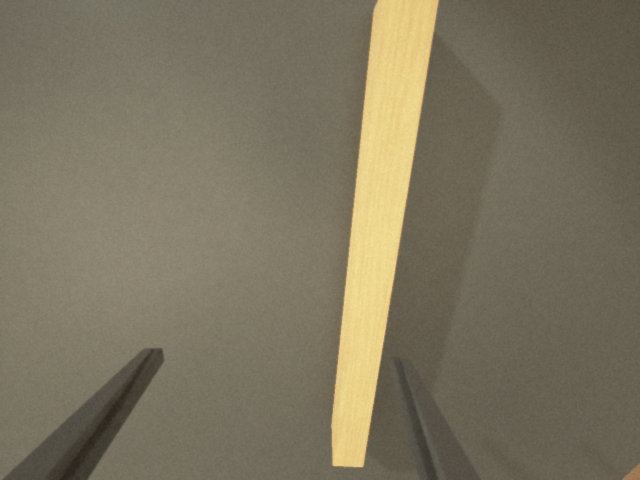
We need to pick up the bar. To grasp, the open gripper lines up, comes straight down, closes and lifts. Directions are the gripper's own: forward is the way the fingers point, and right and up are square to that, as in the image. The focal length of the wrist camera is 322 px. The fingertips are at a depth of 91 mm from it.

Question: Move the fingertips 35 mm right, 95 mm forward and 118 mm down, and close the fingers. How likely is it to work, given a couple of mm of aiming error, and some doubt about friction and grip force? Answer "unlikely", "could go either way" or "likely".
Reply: likely

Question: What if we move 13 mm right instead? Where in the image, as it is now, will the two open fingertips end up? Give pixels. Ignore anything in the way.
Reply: (211, 355) and (437, 364)

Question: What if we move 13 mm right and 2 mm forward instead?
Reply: (213, 350) and (434, 358)
